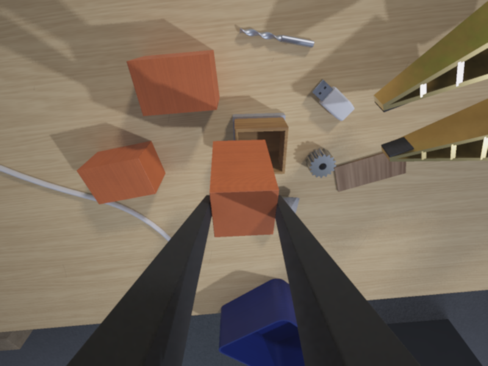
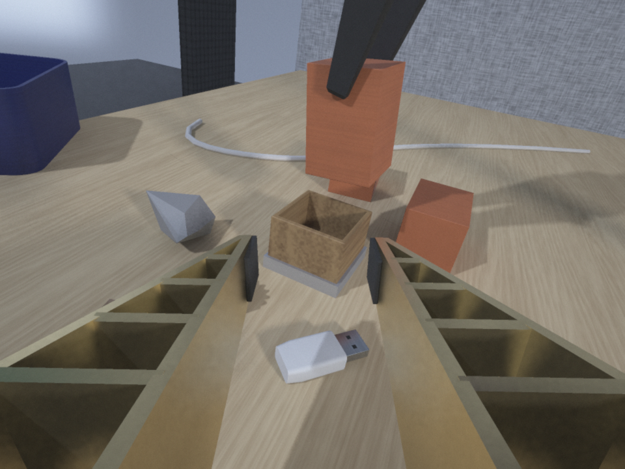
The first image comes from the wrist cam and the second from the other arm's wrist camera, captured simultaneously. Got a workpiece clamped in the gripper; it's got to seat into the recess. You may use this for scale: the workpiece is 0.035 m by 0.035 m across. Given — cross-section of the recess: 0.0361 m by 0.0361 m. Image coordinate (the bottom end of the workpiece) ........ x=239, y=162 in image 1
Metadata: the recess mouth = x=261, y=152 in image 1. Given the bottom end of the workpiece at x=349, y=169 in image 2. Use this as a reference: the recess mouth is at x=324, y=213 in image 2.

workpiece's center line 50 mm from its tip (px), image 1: x=243, y=212
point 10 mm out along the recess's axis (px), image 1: x=262, y=158
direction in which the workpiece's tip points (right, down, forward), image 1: [-0.07, -0.62, 0.78]
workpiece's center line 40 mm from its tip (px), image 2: x=355, y=91
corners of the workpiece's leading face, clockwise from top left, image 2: x=305, y=173, x=333, y=154, x=390, y=165, x=368, y=188
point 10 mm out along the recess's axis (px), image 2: x=327, y=196
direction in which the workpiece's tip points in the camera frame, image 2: [-0.02, 0.85, 0.52]
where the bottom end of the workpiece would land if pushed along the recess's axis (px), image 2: x=342, y=203
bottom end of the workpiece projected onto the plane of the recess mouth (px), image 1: x=238, y=149
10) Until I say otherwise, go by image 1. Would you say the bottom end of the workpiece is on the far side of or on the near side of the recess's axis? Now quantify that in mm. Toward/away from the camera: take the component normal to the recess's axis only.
near side, 5.1 mm
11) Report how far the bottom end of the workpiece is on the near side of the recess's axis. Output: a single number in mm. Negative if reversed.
5.1
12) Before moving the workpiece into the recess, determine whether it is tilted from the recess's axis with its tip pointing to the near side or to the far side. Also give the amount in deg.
near side, 6°
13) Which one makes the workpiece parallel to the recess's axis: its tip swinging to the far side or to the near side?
far side
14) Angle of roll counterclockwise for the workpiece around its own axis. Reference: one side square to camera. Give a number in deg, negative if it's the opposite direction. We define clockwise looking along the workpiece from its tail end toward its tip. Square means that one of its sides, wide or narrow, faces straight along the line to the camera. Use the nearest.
-4
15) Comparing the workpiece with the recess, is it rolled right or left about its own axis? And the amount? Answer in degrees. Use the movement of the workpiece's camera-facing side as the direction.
right, 1°
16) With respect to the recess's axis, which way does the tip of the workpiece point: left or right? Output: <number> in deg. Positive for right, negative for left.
-1
